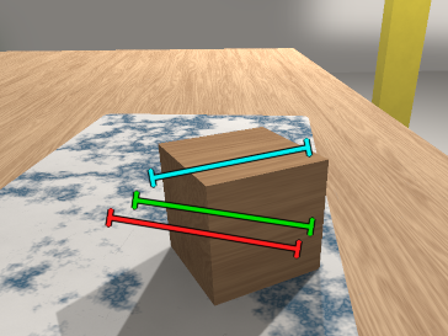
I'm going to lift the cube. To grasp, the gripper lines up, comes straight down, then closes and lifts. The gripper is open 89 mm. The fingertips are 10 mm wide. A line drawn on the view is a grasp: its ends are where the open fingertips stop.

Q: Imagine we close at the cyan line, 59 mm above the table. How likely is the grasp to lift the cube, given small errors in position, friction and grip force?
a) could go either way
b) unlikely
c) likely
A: c
